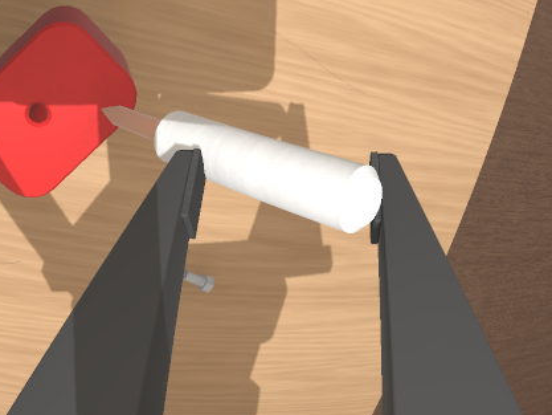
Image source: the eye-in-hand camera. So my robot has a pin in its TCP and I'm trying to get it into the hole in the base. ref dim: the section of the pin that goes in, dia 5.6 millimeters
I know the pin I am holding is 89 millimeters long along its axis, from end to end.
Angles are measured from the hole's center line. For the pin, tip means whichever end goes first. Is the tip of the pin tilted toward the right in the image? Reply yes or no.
no
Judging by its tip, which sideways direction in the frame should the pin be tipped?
Right
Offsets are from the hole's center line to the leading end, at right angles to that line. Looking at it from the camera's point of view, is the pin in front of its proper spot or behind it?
front
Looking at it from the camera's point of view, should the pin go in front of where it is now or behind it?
behind
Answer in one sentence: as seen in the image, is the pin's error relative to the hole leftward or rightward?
Its error is rightward.
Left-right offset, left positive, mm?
-18.8 mm
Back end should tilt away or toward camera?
away
